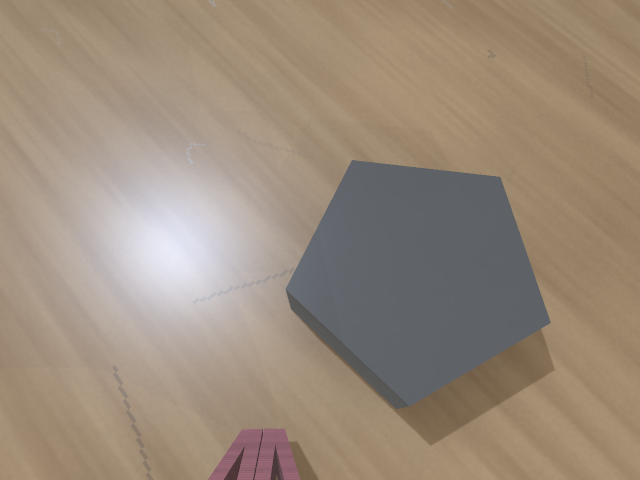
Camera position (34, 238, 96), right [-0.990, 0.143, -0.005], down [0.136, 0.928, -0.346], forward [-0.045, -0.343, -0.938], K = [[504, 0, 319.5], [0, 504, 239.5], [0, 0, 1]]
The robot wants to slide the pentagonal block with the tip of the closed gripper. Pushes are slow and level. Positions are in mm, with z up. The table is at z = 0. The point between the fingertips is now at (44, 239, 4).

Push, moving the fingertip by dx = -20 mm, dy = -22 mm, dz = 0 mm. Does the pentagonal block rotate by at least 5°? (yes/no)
yes

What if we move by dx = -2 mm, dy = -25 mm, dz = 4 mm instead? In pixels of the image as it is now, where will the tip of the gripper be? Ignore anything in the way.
(259, 292)
